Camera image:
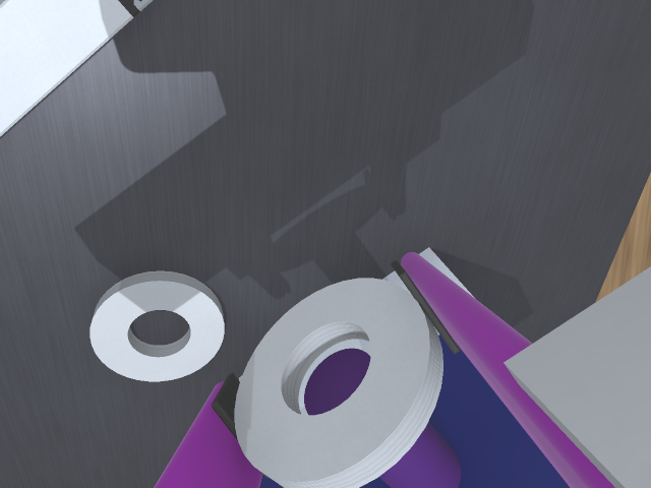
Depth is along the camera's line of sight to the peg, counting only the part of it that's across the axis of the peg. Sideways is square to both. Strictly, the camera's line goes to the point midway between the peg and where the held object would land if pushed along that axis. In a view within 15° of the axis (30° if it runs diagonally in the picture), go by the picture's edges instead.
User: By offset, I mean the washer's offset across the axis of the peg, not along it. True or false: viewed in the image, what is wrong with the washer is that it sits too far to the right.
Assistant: True
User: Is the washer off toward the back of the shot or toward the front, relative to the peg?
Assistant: Toward the front
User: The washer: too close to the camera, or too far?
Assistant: Too close
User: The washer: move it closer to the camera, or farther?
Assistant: Farther
